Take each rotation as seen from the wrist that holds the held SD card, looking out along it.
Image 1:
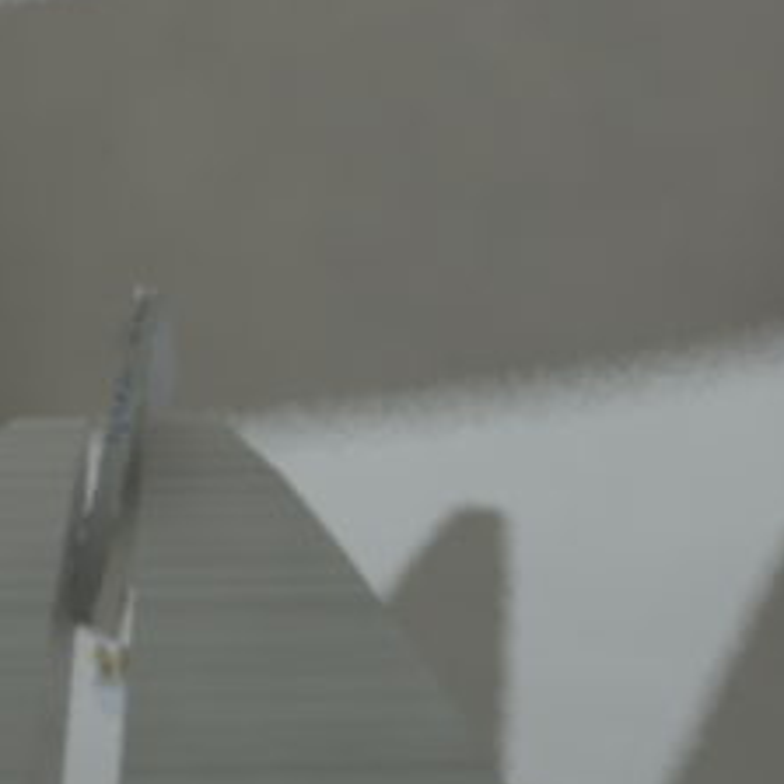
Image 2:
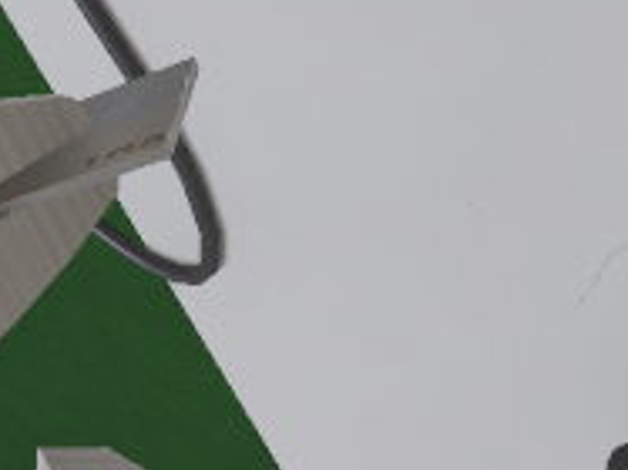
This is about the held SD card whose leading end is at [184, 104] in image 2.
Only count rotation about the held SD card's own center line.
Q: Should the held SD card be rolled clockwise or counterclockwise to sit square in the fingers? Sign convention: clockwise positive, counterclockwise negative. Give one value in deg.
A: -12
